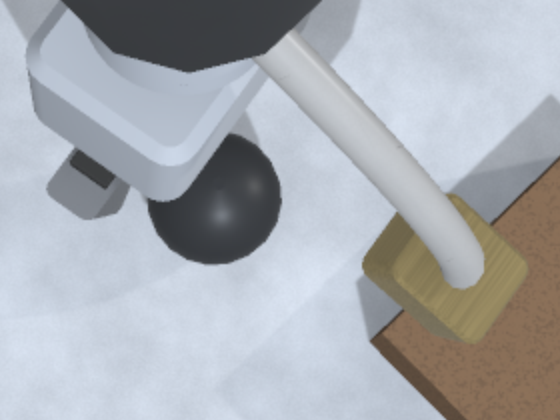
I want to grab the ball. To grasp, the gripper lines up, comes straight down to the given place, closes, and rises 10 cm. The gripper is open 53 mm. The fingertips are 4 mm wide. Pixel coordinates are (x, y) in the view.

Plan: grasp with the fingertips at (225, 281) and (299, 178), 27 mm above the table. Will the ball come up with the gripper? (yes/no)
no
